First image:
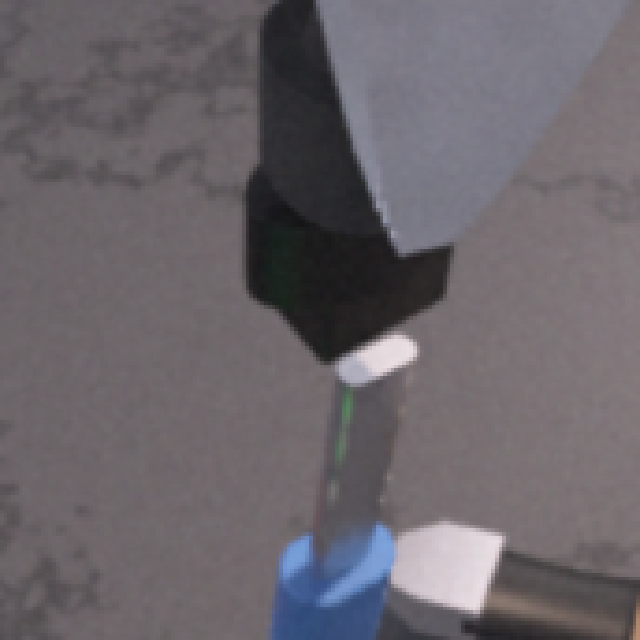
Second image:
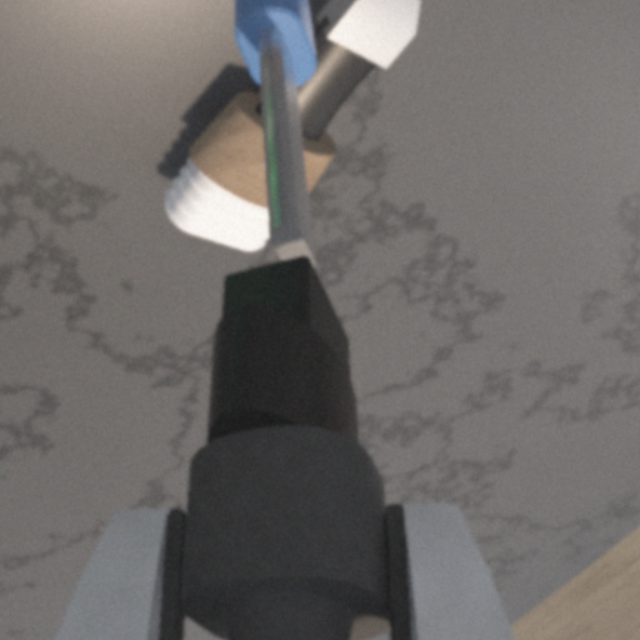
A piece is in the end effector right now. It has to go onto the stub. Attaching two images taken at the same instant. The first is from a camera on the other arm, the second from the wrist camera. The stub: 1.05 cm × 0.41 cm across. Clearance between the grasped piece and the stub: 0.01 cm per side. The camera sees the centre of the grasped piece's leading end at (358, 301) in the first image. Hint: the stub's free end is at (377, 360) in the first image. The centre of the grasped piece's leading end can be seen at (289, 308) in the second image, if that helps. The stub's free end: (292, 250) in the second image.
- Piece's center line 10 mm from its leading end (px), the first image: (364, 242)
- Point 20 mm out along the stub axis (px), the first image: (399, 240)
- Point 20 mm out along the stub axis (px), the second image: (302, 377)
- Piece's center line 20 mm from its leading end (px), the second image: (289, 453)
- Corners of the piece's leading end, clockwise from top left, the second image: (222, 273), (307, 252), (350, 339), (273, 356)
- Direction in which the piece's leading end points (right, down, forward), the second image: [-0.01, -0.81, 0.58]
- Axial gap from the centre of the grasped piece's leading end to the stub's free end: 12.6 mm
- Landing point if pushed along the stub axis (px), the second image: (283, 230)
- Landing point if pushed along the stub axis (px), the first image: (346, 373)
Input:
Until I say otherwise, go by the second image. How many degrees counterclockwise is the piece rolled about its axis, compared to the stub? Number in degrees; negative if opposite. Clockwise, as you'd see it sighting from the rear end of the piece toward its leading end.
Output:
+1
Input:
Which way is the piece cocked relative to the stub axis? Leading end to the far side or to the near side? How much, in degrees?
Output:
Far side, 4 deg
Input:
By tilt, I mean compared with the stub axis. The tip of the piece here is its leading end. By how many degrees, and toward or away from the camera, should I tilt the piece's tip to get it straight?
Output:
4 degrees, toward the camera.
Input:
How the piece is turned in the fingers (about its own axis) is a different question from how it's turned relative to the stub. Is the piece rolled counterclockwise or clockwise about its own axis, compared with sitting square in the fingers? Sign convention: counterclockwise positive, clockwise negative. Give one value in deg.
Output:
+17
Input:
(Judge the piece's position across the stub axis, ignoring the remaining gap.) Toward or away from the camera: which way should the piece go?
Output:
Away from the camera
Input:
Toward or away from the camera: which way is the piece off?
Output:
Toward the camera
